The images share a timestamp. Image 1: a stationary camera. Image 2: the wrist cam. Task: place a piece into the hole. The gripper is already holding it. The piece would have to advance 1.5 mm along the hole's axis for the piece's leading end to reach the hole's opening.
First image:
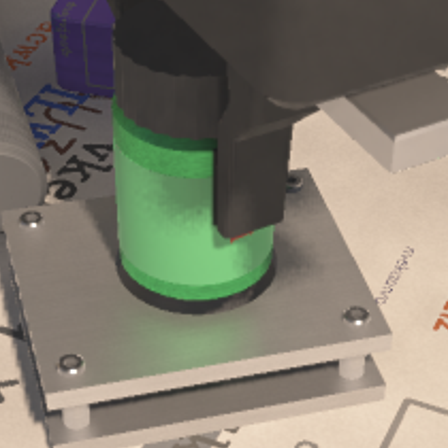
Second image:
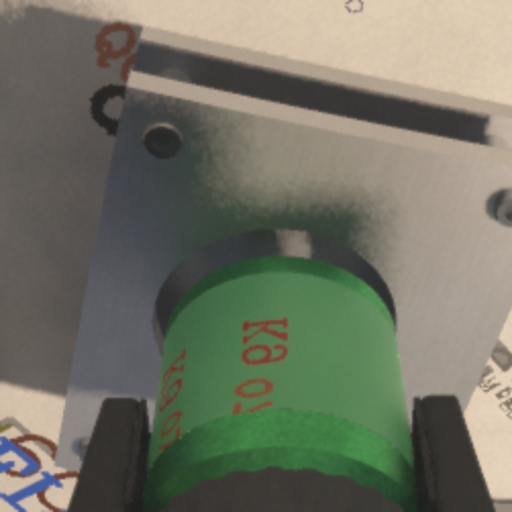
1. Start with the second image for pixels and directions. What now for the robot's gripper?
It's lined up and straight, so push it straight in.

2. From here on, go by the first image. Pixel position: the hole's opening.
[197, 261]

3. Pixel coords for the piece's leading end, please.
[196, 258]

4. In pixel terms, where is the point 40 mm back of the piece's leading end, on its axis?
[195, 79]

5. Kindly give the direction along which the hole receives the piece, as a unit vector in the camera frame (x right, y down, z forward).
[-0.04, 0.69, 0.73]

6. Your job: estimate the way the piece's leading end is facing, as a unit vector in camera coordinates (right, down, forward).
[-0.05, 0.69, 0.72]

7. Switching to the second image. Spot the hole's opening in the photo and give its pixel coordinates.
[274, 328]

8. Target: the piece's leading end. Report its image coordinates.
[280, 338]

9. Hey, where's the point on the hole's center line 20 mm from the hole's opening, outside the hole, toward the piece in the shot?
[275, 434]

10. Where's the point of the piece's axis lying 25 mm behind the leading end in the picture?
[280, 475]

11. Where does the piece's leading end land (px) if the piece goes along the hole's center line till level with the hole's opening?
[280, 331]

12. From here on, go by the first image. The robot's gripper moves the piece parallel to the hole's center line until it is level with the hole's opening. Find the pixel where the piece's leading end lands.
[196, 264]

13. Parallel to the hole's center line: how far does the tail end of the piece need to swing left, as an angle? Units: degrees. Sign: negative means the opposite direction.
0

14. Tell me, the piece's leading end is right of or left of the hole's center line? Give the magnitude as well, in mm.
Left, 0.1 mm
